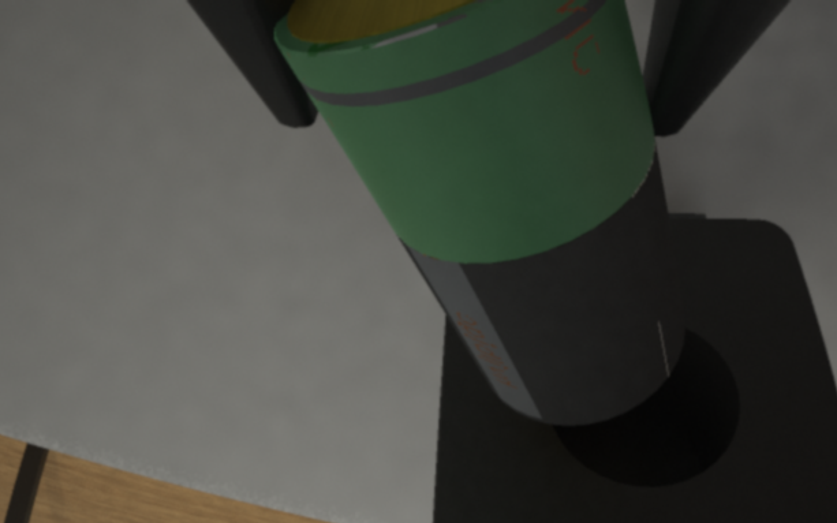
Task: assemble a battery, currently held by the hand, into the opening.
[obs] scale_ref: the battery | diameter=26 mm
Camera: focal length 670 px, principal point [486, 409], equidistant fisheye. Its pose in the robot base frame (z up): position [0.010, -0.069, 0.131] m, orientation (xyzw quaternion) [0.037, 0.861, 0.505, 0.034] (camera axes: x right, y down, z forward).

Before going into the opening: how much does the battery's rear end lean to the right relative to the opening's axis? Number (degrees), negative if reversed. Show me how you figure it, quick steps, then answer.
Tip at [580, 333]
30 mm back along its center line: [510, 147]
If it were straight, that would be at [584, 140]
The difference has a component of 73.7 px to the left
At about 11.03 px/mm, that's 73.7 / 11.03 = 6.7 mm
Its rear end leans asin(6.7 / 30) = 13° that way, so its tip points to the right
So: -13
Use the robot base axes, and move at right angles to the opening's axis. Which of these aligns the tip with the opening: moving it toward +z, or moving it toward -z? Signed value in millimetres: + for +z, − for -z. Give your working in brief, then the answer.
Move to the right ≈ 9.3 mm, along [-0.98, 0.00, 0.18]
Move further from the camera ≈ -1.0 mm, along [-0.18, 0.00, -0.98]
z: 9.3 × 0.18 + -1.0 × -0.98 = 2.7 mm
So: 2.7
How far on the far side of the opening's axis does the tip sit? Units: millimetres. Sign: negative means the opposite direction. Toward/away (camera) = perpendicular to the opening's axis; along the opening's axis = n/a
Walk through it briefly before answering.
Tip at [580, 333], opening at [644, 395]
Gap along the axis ≈ 11.4 mm
Pushed straight in, it lands at [579, 381]
Its miss has a component of 6.0 px further from the camera
Scale that way ≈ 6.23 px/mm
Offset = 6.0 / 6.23 = 1.0 mm
So: 1.0
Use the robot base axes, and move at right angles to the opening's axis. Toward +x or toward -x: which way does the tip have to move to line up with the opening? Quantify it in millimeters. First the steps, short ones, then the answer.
Move to the right ≈ 9.3 mm, along [-0.98, 0.00, 0.18]
Move further from the camera ≈ -1.0 mm, along [-0.18, 0.00, -0.98]
x: 9.3 × -0.98 + -1.0 × -0.18 = -8.9 mm
So: 8.9 mm -x
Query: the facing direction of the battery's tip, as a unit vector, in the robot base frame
[-0.22, 0.97, 0.01]
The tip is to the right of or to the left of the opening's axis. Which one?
Left
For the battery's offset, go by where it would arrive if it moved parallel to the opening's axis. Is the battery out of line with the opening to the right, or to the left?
left
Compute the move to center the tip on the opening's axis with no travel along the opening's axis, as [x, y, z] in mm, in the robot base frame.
[-8.9, 0.0, 2.6]
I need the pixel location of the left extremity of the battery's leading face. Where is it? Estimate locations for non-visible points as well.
[483, 335]
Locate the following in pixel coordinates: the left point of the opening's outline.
[548, 383]
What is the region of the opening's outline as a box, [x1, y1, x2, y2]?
[547, 317, 739, 486]
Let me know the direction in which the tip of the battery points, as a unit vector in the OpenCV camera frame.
[0.32, 0.48, 0.82]
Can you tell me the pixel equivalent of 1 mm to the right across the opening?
7.2
